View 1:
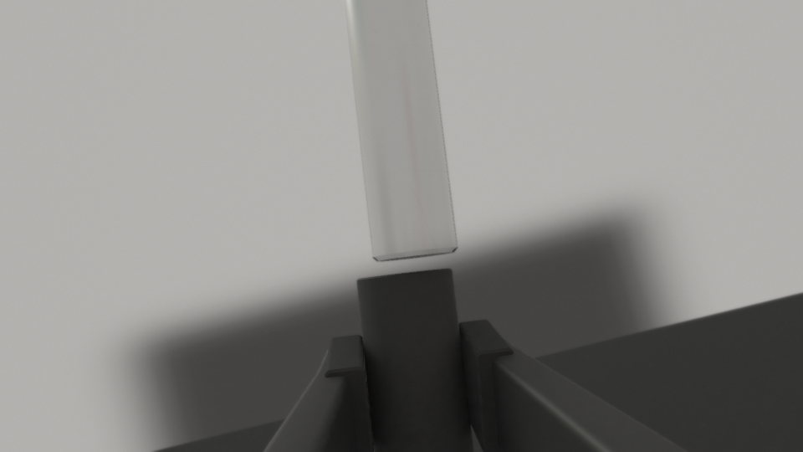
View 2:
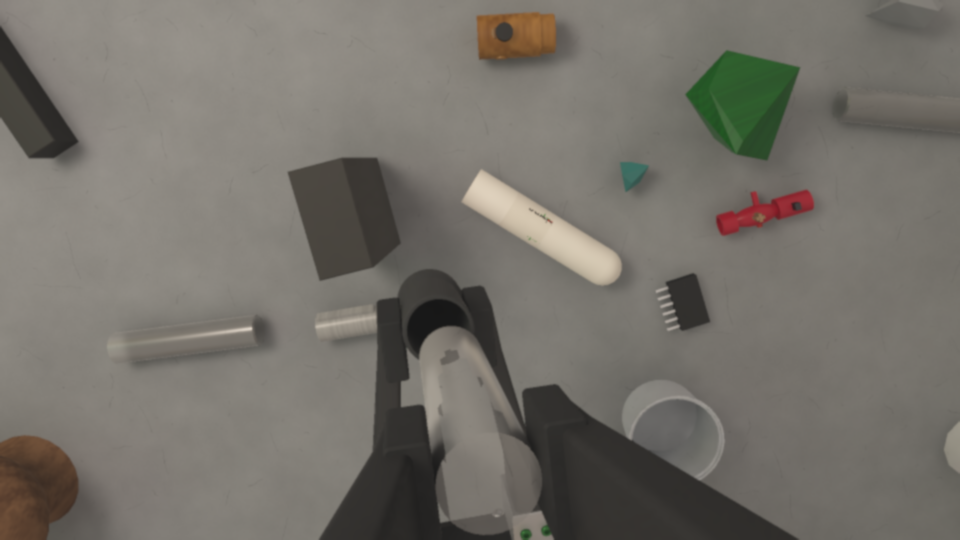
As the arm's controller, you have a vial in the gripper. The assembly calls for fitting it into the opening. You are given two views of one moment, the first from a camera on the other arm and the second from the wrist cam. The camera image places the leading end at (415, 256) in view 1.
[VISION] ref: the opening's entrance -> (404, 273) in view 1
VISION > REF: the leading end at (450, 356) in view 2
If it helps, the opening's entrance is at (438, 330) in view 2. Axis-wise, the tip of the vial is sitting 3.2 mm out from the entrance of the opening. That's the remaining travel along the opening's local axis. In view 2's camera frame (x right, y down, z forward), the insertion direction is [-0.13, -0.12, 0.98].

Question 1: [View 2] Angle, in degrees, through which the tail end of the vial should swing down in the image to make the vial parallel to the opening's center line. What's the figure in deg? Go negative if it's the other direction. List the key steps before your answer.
Leading end at (450, 356)
50 mm back along its center line: (466, 408)
If it were straight, that would be at (467, 406)
The difference has a component of 2.0 px down in the image
At about 4.09 px/mm, that's 2.0 / 4.09 = 0.5 mm
Its tail end leans asin(0.5 / 50) = 1° that way, so its leading end points up in the image
Answer: -1

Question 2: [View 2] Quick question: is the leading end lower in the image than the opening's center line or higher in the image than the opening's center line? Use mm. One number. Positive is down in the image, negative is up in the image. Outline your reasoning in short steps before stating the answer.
Leading end at (450, 356), opening at (438, 330)
Gap along the axis ≈ 3.2 mm
Pushed straight in, it lands at (449, 353)
Its miss has a component of 23.6 px down in the image
Scale that way ≈ 3.15 px/mm
Offset = 23.6 / 3.15 = 7.5 mm
Answer: 7.5

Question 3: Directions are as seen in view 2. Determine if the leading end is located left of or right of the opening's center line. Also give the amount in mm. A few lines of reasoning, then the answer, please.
Leading end at (450, 356), opening at (438, 330)
Gap along the axis ≈ 3.2 mm
Pushed straight in, it lands at (449, 353)
Its miss has a component of 10.8 px right
Scale that way ≈ 3.21 px/mm
Offset = 10.8 / 3.21 = 3.4 mm
Answer: 3.4 mm right

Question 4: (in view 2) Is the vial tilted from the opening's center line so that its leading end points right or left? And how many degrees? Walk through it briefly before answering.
Leading end at (450, 356)
50 mm back along its center line: (466, 408)
If it were straight, that would be at (467, 406)
The difference has a component of 0.9 px left
At about 4.2 px/mm, that's 0.9 / 4.2 = 0.2 mm
Its tail end leans asin(0.2 / 50) = 0° that way
Answer: 0°
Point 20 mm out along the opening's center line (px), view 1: (394, 189)
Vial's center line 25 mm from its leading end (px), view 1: (402, 146)
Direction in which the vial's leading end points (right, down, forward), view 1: [0.12, 0.99, -0.09]
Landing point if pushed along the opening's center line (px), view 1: (417, 271)

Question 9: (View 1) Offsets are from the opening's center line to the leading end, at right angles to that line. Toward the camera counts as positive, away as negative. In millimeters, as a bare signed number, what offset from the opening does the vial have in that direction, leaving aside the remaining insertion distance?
7.6

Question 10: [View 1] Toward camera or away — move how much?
7.6 mm away from the camera.
